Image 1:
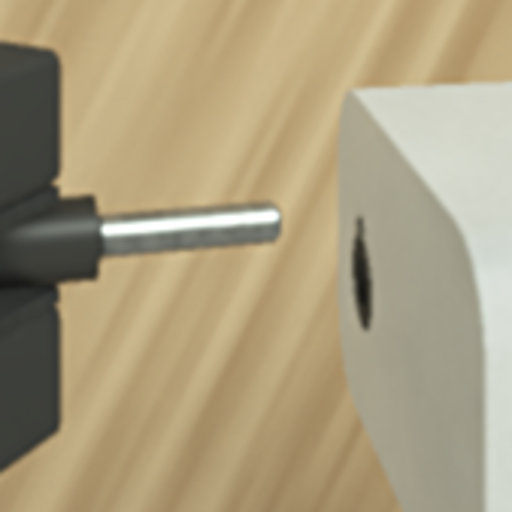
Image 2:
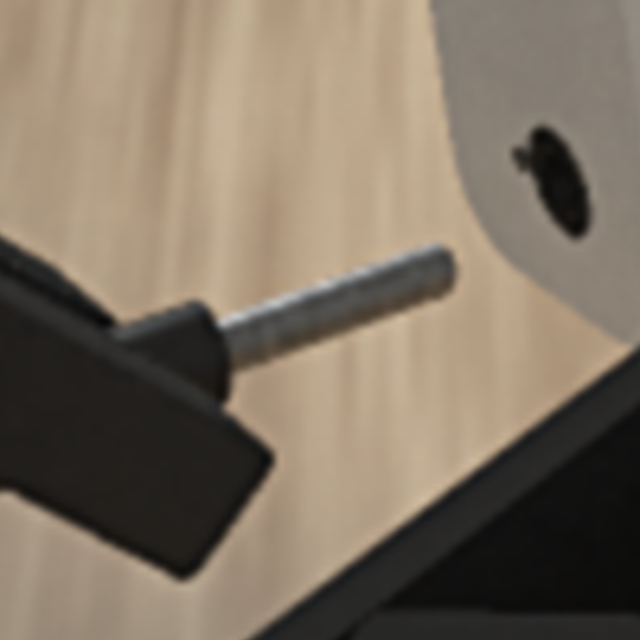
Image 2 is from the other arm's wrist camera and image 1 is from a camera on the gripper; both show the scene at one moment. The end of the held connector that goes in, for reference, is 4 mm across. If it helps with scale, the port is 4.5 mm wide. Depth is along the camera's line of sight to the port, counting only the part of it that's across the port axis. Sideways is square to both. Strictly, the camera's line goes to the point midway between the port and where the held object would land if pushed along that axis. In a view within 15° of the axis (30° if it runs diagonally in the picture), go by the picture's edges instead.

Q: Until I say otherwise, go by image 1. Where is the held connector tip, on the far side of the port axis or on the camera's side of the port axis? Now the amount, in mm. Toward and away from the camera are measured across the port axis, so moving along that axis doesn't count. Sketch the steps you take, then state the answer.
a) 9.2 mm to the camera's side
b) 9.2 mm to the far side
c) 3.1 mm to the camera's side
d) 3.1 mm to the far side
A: Image 1: leading end at [278, 221], port at [362, 281]
Image 2: leading end at [448, 265], port at [559, 182]
Let g be the gap along the axis, d the offset away from image 1's camera, and s the offset downward in image 1
s ≈ -5.8 mm
In image 1 it looks 7.7 mm out along the axis: 0.98 g + 0.21 d = 7.7
In image 2 it looks 2.0 mm across the axis (down is positive): 0.98 d + 0.18 s = 2.0
Solving: g = 7.2 mm, d = 3.1 mm
Answer: d

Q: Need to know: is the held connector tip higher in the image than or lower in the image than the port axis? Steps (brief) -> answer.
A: Leading end at [278, 221], port at [362, 281]
Gap along the axis ≈ 7.2 mm
Pushed straight in, it lands at [350, 217]
Its miss has a component of 64.9 px up in the image
Scale that way ≈ 11.1 px/mm
Offset = 64.9 / 11.1 = 5.8 mm
Answer: higher

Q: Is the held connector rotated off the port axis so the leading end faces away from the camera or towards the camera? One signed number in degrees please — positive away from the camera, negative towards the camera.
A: 6

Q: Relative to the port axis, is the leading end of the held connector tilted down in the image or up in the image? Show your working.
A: Leading end at [278, 221]
20 mm back along its center line: [73, 238]
If it were straight, that would be at [71, 233]
The difference has a component of 6.3 px down in the image
At about 11.24 px/mm, that's 6.3 / 11.24 = 0.6 mm
Its back end leans asin(0.6 / 20) = 2° that way, so its leading end points up in the image
Answer: up
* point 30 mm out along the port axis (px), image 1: [43, 301]
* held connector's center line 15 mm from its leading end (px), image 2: [249, 339]
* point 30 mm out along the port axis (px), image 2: [161, 369]
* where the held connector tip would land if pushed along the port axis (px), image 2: [538, 223]

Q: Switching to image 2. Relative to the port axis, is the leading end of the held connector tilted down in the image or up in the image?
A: down

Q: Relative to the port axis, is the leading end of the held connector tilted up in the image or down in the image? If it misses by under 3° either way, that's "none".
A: down
